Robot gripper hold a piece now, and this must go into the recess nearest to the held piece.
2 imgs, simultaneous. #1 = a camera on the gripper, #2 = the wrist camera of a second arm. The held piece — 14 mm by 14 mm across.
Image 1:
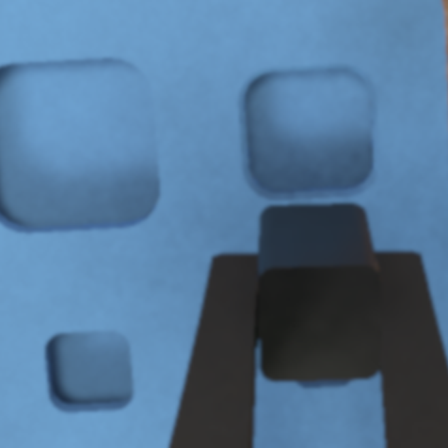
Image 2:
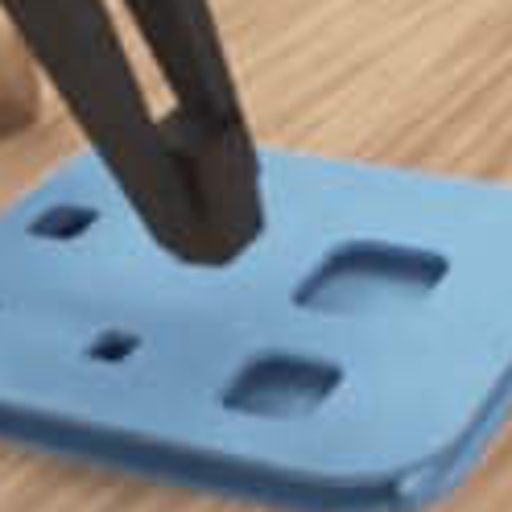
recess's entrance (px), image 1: (309, 132)
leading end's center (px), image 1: (313, 254)
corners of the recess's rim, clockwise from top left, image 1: (241, 75), (369, 67), (375, 189), (250, 196)
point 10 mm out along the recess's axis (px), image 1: (309, 153)
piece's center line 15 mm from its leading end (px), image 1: (318, 304)
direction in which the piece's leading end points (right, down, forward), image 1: [-0.03, -0.16, 0.99]
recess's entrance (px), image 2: (281, 382)
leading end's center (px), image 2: (215, 238)
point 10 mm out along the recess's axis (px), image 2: (272, 335)
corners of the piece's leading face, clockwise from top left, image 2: (158, 252), (203, 210), (271, 224), (228, 267)
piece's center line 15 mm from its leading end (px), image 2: (197, 157)
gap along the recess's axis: 27.7 mm
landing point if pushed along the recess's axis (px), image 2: (242, 374)
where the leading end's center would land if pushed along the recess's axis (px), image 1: (312, 183)

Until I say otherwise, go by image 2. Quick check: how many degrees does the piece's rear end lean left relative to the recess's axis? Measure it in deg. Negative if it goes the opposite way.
1

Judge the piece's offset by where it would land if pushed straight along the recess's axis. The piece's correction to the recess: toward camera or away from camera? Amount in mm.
Toward camera, 4.7 mm.

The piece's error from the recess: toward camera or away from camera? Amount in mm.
Away from camera, 4.7 mm.

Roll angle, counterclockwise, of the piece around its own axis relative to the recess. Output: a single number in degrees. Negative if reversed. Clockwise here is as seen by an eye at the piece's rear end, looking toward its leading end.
-2

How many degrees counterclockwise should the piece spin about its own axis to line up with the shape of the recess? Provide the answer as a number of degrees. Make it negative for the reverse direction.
2

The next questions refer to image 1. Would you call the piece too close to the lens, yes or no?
No
